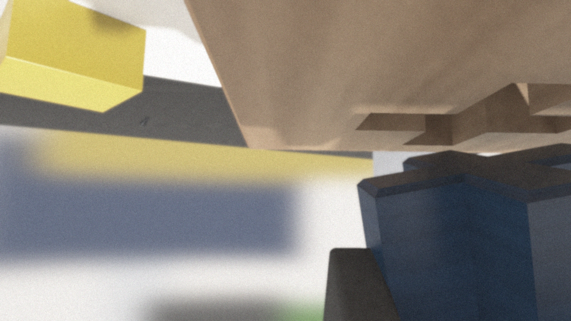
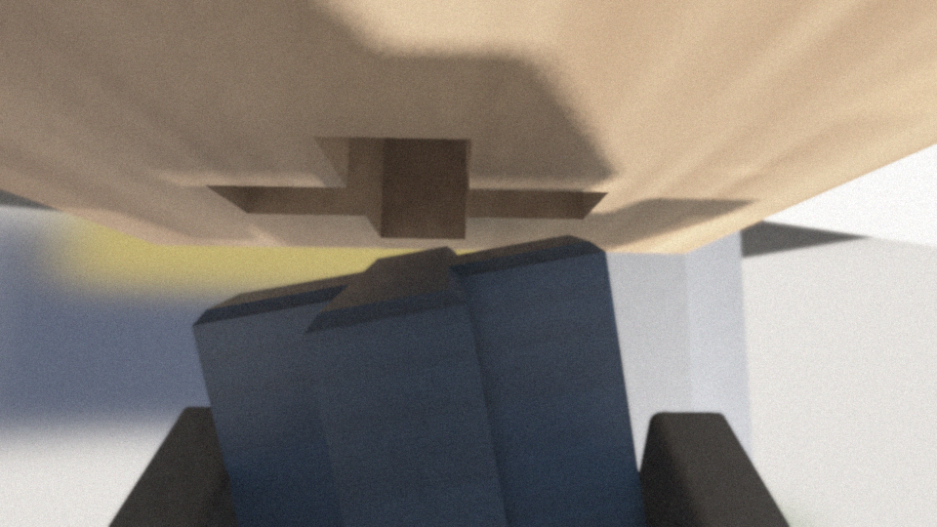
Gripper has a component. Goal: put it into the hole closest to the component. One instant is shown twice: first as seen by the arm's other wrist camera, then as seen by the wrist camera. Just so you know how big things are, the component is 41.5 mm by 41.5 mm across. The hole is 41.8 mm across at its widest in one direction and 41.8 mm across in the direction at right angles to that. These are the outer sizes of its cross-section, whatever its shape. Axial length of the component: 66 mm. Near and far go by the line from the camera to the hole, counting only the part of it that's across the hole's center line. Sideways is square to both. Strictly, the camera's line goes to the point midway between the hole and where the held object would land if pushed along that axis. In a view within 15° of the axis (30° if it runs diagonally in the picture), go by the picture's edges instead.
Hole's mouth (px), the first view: (473, 124)
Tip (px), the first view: (477, 163)
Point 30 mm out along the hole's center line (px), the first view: (484, 291)
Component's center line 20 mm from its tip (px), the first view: (489, 269)
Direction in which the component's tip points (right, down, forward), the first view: [-0.17, -0.98, -0.12]
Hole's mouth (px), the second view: (412, 203)
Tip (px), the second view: (402, 269)
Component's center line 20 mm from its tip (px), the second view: (435, 441)
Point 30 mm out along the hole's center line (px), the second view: (405, 478)
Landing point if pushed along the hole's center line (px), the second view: (404, 199)
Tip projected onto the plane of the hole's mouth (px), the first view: (474, 121)
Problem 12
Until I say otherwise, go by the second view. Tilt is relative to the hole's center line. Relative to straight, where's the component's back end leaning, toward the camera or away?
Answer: It's leaning away from the camera.
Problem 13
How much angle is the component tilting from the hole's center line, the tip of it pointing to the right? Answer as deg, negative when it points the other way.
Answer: -12
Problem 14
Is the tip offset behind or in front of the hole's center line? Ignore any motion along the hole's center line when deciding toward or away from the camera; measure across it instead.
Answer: In front
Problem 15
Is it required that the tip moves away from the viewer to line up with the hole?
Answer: Yes
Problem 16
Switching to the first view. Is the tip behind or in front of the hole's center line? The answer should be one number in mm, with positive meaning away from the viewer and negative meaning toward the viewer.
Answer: -2
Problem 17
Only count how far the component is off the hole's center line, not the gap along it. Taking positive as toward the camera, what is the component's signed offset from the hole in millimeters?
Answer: +2 mm
